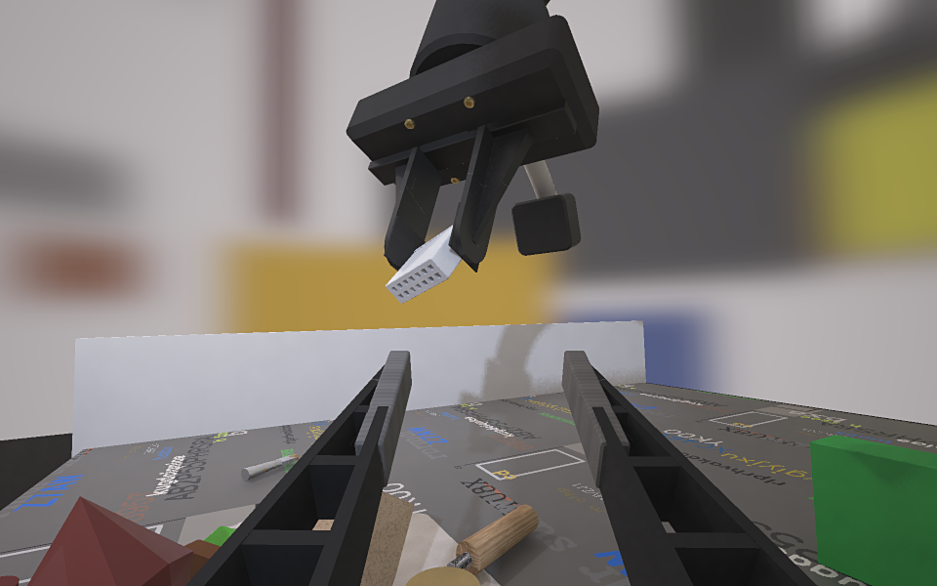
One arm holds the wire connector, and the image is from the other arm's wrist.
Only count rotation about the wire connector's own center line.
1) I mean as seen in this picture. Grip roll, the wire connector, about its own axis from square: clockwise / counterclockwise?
counterclockwise
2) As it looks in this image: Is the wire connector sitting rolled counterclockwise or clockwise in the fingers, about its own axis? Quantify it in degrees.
counterclockwise, 19°
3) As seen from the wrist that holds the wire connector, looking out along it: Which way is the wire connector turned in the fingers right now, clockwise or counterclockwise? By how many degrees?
clockwise, 19°
